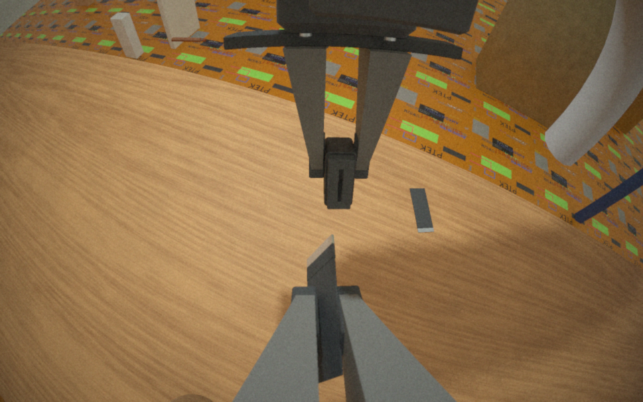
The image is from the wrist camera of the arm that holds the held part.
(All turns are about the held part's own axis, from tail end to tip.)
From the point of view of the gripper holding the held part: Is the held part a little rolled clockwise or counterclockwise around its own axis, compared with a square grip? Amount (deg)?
clockwise, 30 deg
